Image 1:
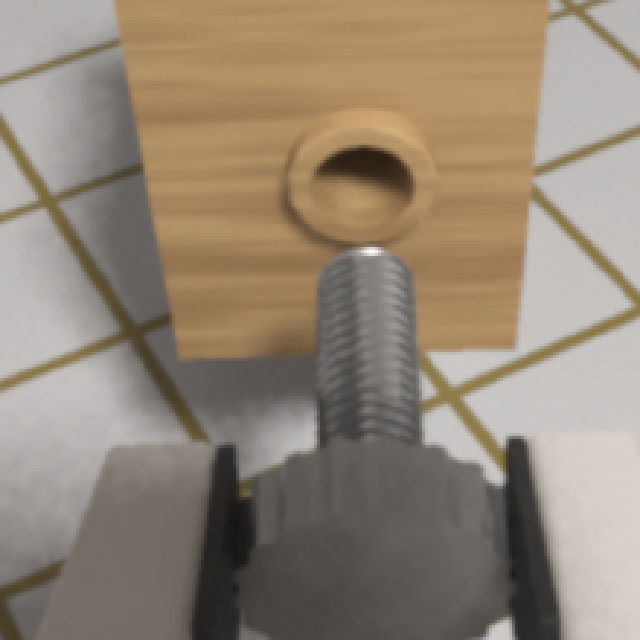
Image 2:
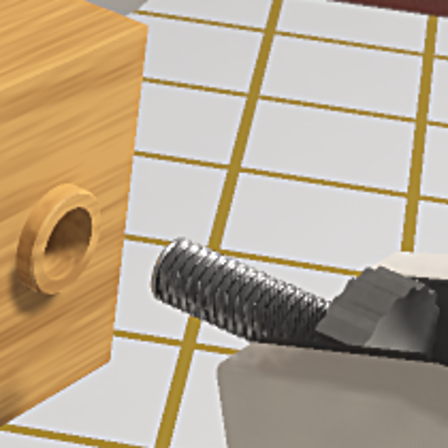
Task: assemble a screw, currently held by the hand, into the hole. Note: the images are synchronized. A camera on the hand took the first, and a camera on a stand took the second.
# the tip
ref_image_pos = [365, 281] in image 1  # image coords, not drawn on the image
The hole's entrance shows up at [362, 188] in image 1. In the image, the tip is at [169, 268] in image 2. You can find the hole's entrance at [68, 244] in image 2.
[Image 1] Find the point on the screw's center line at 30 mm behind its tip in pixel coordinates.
[372, 526]

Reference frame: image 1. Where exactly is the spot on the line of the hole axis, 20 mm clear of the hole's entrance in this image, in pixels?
[365, 320]

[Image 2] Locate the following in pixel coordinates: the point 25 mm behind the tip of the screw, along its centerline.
[317, 334]

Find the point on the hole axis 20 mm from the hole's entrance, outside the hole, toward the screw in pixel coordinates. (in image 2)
[178, 294]

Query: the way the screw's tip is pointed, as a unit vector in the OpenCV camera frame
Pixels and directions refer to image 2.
[-0.78, -0.39, 0.49]

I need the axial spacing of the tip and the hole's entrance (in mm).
18.0 mm

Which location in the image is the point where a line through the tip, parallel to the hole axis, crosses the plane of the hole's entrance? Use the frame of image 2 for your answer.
[70, 223]

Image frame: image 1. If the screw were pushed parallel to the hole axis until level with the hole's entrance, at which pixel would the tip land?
[362, 164]

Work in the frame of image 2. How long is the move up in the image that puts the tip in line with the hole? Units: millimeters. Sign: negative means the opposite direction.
-2.8
